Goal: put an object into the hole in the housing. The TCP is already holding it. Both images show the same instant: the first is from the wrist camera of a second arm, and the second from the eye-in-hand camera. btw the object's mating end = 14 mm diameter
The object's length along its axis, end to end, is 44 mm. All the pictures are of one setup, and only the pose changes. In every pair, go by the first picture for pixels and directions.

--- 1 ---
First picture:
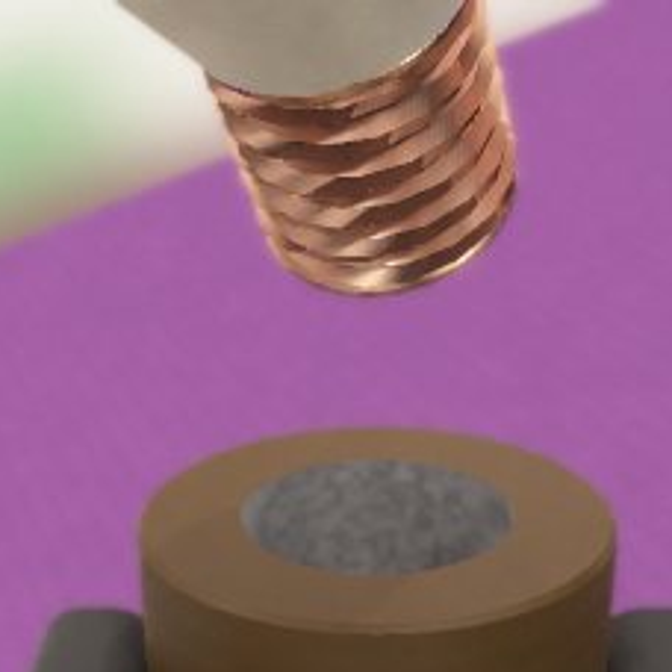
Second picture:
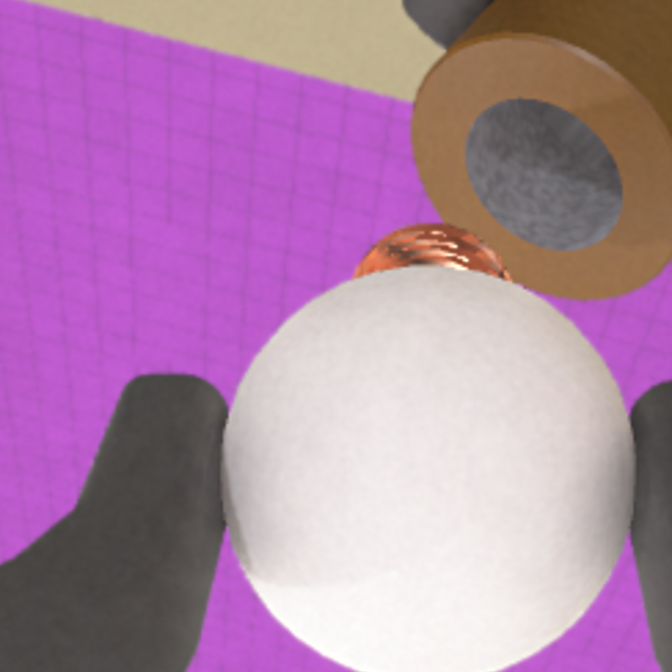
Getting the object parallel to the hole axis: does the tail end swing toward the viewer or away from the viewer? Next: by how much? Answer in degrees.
31° away
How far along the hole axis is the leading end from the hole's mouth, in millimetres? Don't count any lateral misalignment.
16.7 mm

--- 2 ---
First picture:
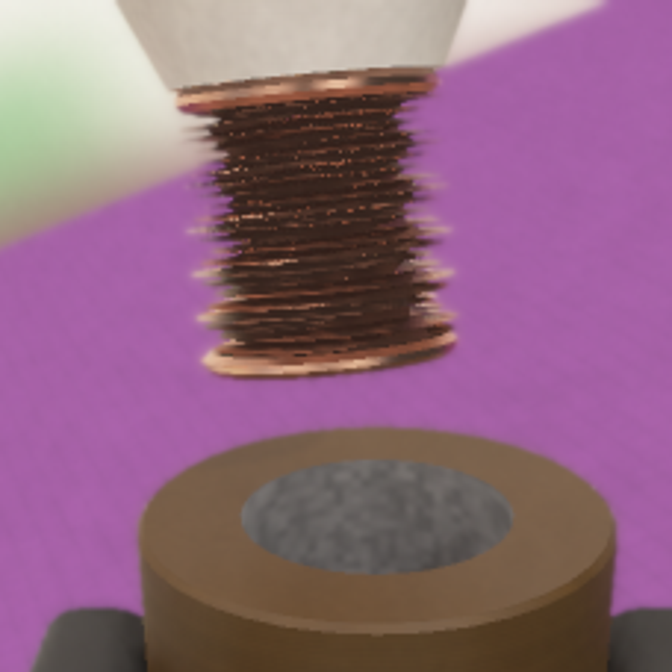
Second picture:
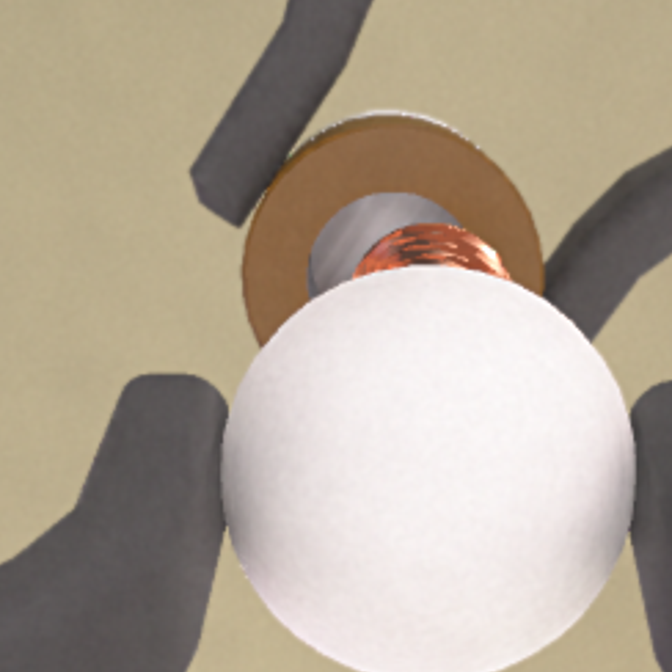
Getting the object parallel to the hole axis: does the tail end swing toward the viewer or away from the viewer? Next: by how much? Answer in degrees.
13° toward
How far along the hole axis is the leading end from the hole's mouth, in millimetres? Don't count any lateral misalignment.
9.5 mm

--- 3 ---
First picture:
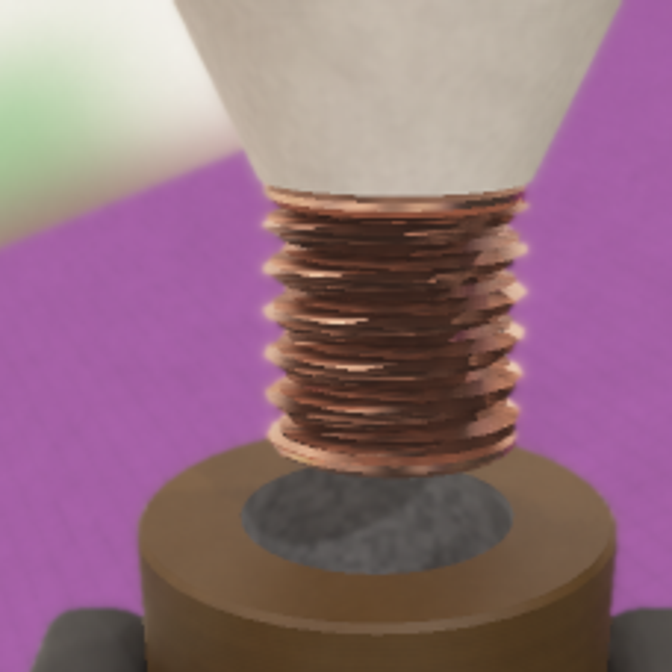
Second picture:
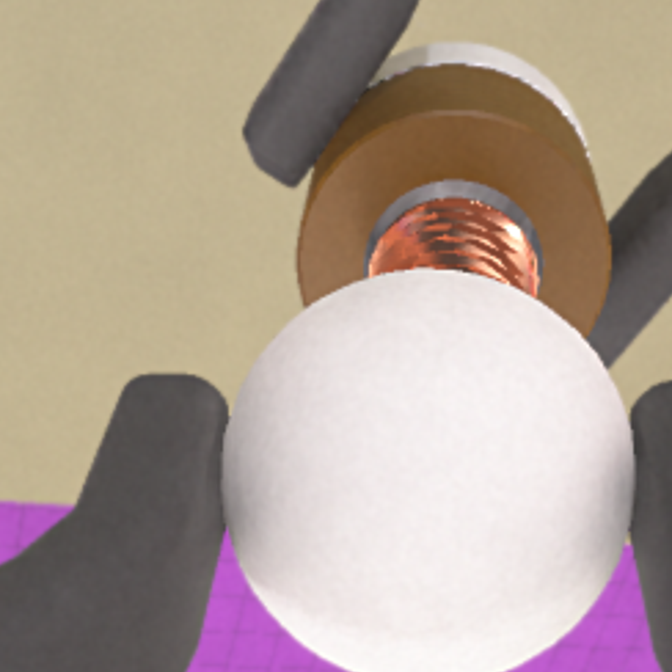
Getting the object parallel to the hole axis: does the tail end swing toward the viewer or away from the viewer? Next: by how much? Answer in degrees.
6° toward
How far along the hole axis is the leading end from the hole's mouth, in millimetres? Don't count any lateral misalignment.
4.7 mm

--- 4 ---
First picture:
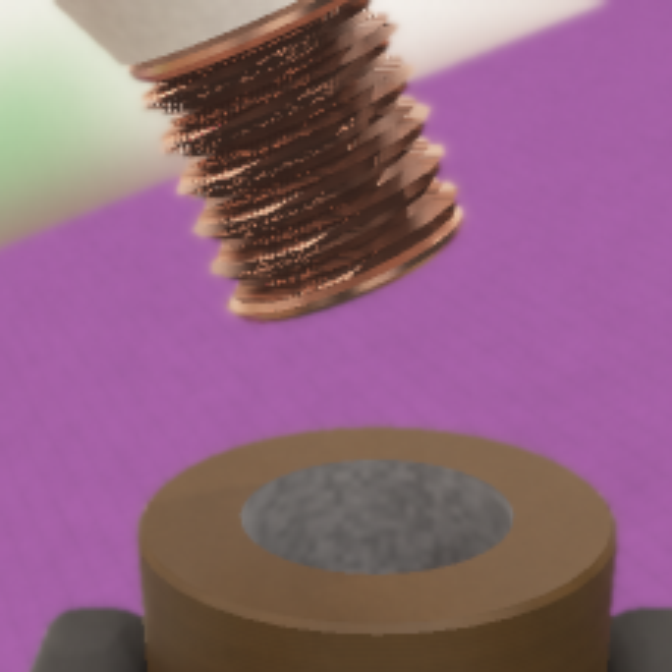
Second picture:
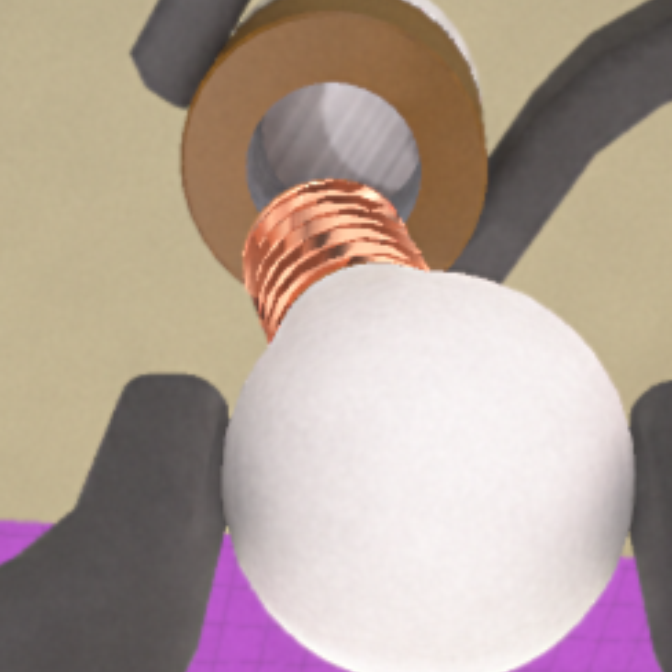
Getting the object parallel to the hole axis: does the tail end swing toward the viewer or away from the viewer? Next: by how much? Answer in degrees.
2° toward
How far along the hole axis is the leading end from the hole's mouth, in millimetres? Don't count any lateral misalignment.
13.2 mm

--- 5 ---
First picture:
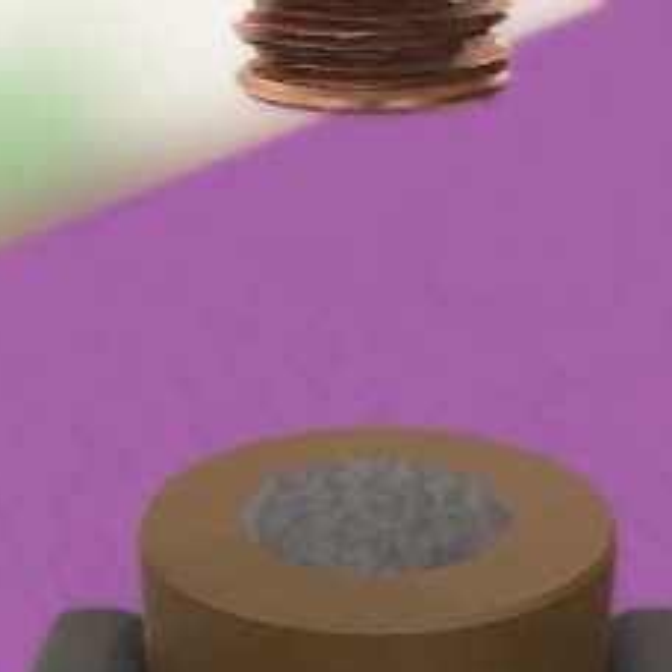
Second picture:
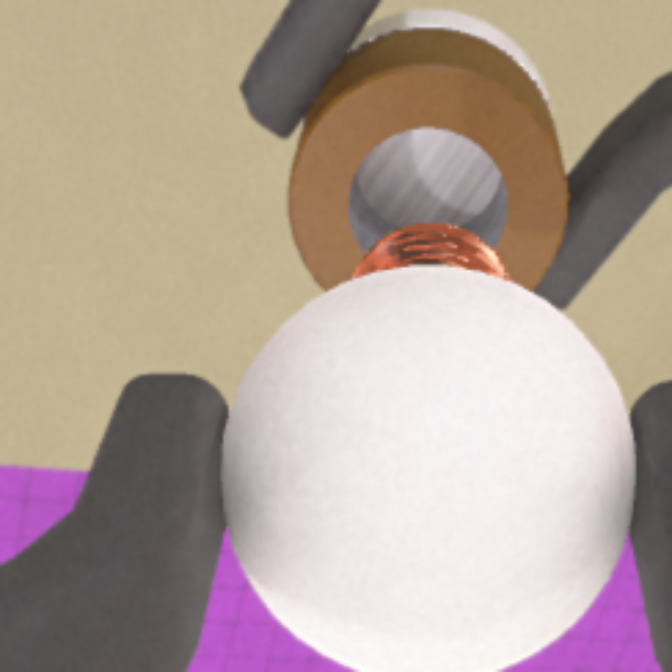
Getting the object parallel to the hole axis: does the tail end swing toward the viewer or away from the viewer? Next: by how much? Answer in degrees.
0°
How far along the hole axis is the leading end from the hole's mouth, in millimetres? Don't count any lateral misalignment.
23.1 mm
